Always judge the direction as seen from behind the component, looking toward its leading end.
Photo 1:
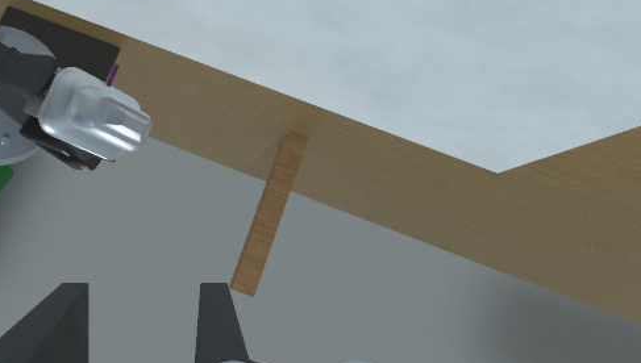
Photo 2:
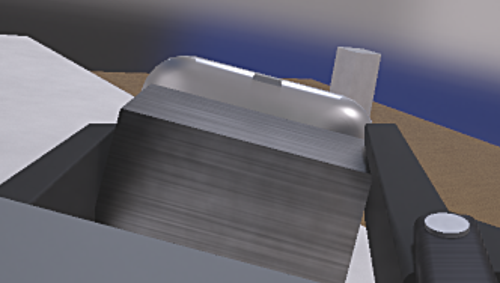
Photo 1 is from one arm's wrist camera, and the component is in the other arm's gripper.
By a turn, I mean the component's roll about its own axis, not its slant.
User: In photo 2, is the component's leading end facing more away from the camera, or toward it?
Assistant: away
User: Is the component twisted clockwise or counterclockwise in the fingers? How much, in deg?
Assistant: clockwise, 15°
